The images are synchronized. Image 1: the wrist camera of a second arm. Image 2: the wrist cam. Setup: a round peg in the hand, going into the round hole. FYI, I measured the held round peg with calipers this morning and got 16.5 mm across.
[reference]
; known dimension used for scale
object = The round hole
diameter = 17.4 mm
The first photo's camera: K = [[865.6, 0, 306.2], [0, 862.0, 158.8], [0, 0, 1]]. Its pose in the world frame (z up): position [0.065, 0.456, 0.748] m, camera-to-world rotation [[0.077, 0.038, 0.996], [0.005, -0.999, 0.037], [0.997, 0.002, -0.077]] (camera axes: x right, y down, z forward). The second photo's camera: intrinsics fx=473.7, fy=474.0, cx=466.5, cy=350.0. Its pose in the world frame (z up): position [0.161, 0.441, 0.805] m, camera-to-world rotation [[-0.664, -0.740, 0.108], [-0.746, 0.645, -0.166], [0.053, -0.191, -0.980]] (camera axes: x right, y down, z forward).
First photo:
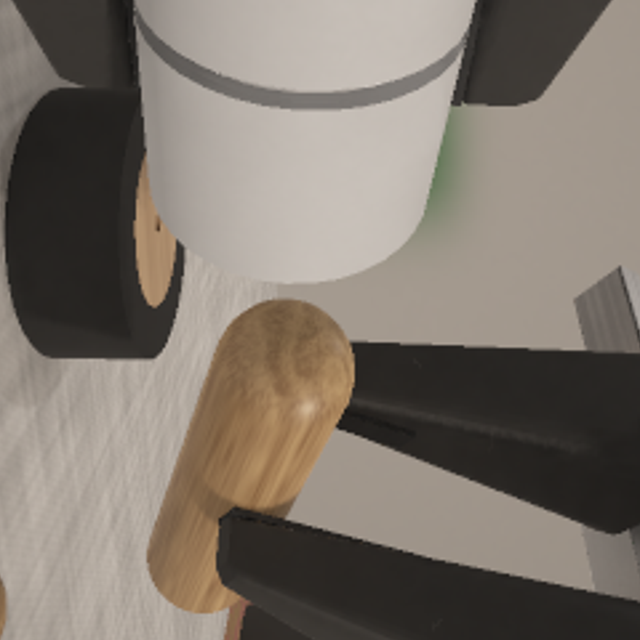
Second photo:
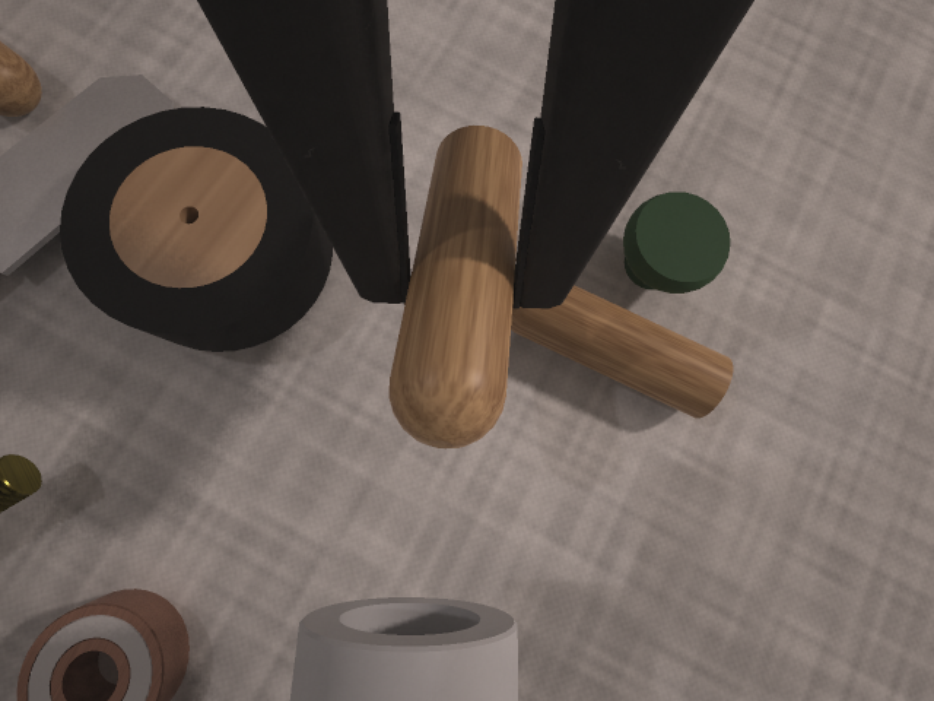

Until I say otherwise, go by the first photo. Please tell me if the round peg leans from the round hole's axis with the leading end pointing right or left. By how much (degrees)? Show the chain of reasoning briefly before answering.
Leading end at x=302, y=327
50 mm back along its center line: x=209, y=538
If it were straight, that would be at x=281, y=516
The difference has a component of 68.4 px left
At about 6.75 px/mm, that's 68.4 / 6.75 = 10.1 mm
Its back end leans asin(10.1 / 50) = 12° that way, so its leading end points right
Answer: Right, 12°
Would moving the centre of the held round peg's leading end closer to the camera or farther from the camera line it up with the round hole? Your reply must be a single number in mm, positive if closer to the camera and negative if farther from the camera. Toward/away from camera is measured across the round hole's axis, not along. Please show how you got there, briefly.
The first photo: leading end at x=302, y=327, round hole at x=289, y=175
The second photo: leading end at x=440, y=444, round hole at x=410, y=616
Let g be the gap along the axis, d the offset away from the first photo's camera, and s the offset to the right in the first photo
s ≈ 2.8 mm
In the first photo it looks 16.6 mm out along the axis: 0.7 g - 0.71 d + 0.02 s = 16.6
In the second photo it looks 19.9 mm out along the axis: 0.98 g + 0.01 d - 0.2 s = 19.9
Solving: g = 20.9 mm, d = -2.7 mm
Answer: -2.7
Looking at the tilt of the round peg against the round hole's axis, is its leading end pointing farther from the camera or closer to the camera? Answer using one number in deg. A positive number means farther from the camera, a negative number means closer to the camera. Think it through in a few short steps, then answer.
Leading end at x=302, y=327
50 mm back along its center line: x=209, y=538
If it were straight, that would be at x=281, y=516
The difference has a component of 31.4 px closer to the camera
At about 6.78 px/mm, that's 31.4 / 6.78 = 4.6 mm
Its back end leans asin(4.6 / 50) = 5° that way, so its leading end points farther from the camera
Answer: 5
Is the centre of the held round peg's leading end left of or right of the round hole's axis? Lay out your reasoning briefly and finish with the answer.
Leading end at x=302, y=327, round hole at x=289, y=175
Gap along the axis ≈ 20.9 mm
Pushed straight in, it lands at x=317, y=198
Its miss has a component of 29.5 px right
Scale that way ≈ 10.61 px/mm
Offset = 29.5 / 10.61 = 2.8 mm
Answer: Right
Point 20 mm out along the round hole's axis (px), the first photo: x=280, y=299
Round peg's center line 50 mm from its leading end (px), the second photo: x=476, y=185
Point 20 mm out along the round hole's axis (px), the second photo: x=419, y=452
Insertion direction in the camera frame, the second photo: [-0.03, 0.95, -0.31]
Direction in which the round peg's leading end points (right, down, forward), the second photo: [-0.10, 0.86, -0.50]
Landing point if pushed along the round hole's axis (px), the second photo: x=432, y=622
